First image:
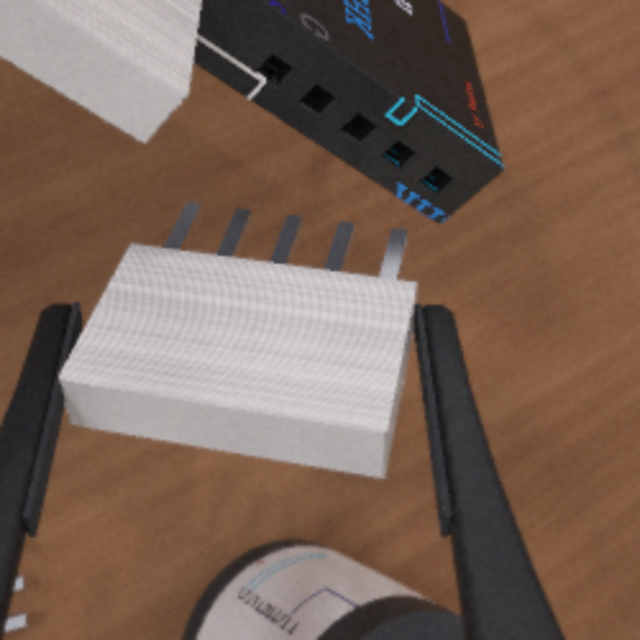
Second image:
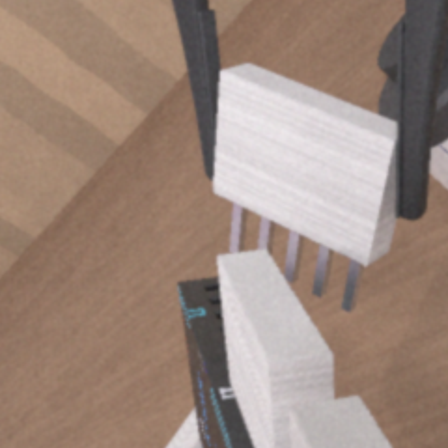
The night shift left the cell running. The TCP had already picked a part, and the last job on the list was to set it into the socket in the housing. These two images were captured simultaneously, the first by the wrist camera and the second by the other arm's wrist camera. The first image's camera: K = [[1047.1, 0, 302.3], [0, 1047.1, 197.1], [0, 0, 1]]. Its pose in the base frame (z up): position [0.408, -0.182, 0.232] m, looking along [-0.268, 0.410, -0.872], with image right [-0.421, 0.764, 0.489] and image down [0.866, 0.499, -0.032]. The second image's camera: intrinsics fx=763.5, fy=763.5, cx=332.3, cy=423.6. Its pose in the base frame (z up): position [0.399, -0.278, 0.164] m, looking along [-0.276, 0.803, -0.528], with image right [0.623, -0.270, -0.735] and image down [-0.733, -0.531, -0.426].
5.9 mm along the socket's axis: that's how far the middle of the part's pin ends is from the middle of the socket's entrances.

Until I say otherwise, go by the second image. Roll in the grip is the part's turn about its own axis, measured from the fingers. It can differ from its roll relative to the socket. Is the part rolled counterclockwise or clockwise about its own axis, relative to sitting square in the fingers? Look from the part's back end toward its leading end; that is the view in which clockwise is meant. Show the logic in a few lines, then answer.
Across its leading end, its midline runs from (232, 250) to (352, 310)
Square in the fingers, that would run from (234, 249) to (351, 311)
So it's rolled about 2° counterclockwise
So: counterclockwise
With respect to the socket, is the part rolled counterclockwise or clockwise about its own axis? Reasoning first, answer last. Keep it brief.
Across its leading end, its midline runs from (232, 250) to (352, 310)
Matched to the socket, that would run from (274, 241) to (309, 322)
So it's rolled about 40° counterclockwise
So: counterclockwise
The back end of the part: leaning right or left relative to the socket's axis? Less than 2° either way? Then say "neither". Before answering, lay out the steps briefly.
Leading end at (290, 279)
30 mm back along its center line: (308, 153)
If it were straight, that would be at (283, 145)
The difference has a component of 23.1 px right
At about 4.82 px/mm, that's 23.1 / 4.82 = 4.8 mm
Its back end leans asin(4.8 / 30) = 9° that way, so its leading end points left
So: right
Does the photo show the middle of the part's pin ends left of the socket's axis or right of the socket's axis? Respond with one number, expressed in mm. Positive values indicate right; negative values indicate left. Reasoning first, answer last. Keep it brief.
Leading end at (290, 279), socket at (225, 313)
Gap along the axis ≈ 5.9 mm
Pushed straight in, it lands at (292, 303)
Its miss has a component of 67.7 px right
Scale that way ≈ 4.31 px/mm
Offset = 67.7 / 4.31 = 15.7 mm
So: 15.7
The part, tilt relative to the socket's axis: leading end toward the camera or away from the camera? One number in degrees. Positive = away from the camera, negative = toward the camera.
9
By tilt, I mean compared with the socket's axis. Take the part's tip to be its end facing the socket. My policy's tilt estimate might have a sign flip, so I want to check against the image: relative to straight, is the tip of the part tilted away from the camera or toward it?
The tip is tilted away from the camera.
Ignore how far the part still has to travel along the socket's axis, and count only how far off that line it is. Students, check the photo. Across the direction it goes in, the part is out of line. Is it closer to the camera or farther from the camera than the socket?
Farther
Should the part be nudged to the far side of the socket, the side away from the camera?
No
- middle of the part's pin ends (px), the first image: (295, 221)
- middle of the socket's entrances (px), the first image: (359, 129)
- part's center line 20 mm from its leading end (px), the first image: (262, 311)
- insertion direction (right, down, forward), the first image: [-0.01, -0.63, 0.78]
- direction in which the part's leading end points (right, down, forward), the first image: [0.22, -0.60, 0.77]
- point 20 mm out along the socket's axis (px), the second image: (216, 229)
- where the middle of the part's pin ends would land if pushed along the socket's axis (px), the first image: (295, 197)
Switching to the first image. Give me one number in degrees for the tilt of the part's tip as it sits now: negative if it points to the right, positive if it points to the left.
-13°
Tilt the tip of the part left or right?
Left
